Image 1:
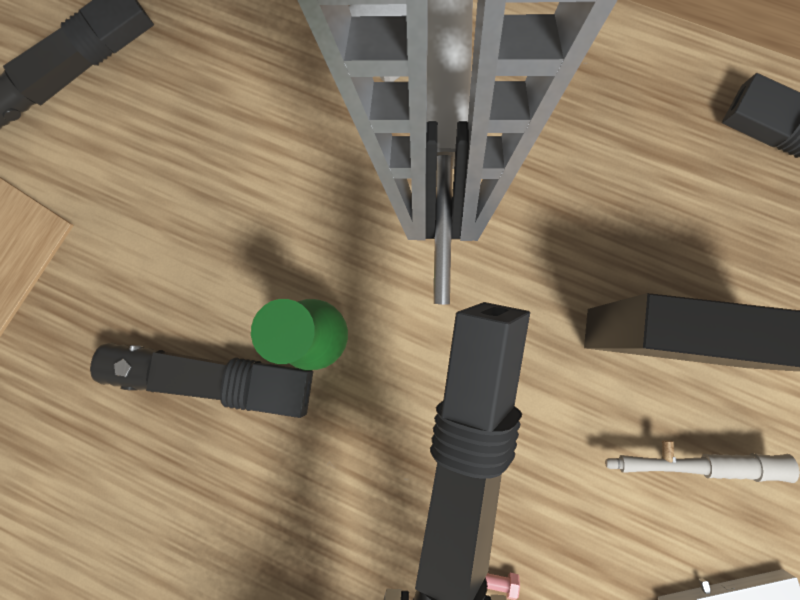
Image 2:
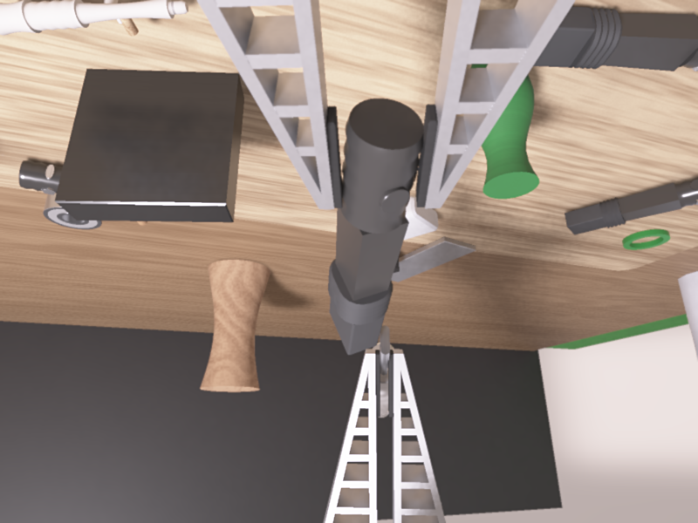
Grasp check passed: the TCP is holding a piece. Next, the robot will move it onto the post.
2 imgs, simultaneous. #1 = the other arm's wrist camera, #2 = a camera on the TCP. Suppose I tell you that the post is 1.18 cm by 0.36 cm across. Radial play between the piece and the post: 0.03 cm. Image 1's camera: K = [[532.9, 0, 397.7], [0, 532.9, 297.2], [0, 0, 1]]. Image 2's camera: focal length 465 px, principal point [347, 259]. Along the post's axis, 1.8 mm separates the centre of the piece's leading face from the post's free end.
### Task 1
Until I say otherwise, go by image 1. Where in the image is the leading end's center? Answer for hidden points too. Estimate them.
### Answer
[495, 311]
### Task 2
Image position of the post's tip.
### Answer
[441, 303]
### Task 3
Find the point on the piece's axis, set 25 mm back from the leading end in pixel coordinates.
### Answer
[479, 412]
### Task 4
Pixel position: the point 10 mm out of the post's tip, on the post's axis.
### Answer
[440, 347]
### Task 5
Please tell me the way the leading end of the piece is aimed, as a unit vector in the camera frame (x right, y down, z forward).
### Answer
[0.12, -0.98, -0.18]
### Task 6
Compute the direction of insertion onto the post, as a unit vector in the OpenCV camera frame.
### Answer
[0.02, -1.00, -0.03]
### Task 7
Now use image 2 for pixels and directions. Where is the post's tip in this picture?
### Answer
[385, 339]
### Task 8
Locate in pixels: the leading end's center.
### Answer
[352, 327]
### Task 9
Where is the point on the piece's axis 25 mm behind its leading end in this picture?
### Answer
[358, 294]
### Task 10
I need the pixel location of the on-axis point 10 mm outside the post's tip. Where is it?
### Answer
[385, 331]
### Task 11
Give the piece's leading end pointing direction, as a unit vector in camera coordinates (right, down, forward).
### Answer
[-0.07, 0.58, 0.81]
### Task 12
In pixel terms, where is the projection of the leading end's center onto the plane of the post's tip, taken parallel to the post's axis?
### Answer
[352, 329]
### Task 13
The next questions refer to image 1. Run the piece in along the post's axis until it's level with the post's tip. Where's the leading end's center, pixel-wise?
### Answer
[495, 303]
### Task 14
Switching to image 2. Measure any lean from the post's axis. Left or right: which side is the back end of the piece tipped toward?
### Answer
Right
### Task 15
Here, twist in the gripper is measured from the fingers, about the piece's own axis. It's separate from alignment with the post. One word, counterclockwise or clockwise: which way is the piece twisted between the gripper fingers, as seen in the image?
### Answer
counterclockwise
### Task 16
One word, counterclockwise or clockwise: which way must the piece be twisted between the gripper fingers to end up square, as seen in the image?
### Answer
clockwise
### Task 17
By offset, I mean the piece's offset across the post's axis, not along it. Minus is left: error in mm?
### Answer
-12.5 mm
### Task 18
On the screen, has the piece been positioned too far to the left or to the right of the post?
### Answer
It has been positioned too far to the left.
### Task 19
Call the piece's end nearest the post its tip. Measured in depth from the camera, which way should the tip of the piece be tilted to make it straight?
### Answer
Away from the camera
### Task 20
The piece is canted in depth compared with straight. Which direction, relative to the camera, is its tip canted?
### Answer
Toward the camera
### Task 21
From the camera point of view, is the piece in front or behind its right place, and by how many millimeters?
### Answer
Behind, 4.5 mm
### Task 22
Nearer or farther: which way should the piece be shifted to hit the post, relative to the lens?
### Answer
Nearer
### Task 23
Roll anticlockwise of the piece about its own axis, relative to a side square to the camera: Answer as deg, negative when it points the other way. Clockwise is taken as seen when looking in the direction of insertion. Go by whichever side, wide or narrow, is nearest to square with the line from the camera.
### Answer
31
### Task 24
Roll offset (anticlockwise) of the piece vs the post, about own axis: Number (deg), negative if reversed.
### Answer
23
